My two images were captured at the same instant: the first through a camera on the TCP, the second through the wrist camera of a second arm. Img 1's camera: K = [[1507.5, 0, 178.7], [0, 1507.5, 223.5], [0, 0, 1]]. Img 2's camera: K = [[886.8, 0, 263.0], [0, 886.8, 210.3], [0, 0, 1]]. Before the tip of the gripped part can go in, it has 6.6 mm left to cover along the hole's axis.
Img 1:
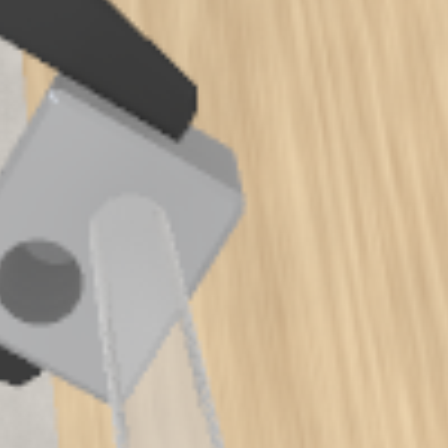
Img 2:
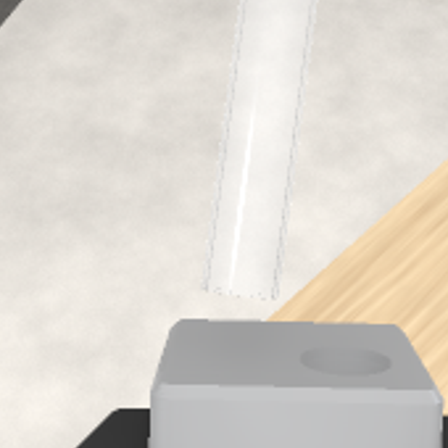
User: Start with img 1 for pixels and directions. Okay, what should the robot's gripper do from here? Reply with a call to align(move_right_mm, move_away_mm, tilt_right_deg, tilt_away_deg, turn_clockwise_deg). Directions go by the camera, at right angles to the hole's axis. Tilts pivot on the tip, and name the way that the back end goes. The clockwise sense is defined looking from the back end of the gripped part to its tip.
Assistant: align(-9.6, 10.9, -8, -9, 0)
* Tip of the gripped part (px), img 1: x=129, y=231
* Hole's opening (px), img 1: x=38, y=282
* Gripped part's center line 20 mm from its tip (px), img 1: x=143, y=307
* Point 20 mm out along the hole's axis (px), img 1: x=23, y=330
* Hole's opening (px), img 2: x=345, y=360
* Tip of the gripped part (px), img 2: x=239, y=293
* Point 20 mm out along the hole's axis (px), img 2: x=352, y=199
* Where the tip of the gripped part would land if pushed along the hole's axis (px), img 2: x=238, y=343
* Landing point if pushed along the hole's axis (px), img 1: x=131, y=219

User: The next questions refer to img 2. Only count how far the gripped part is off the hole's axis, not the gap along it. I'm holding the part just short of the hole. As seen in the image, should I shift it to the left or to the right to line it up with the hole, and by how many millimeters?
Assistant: To the right, 13.5 mm

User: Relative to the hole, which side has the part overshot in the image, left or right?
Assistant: Left
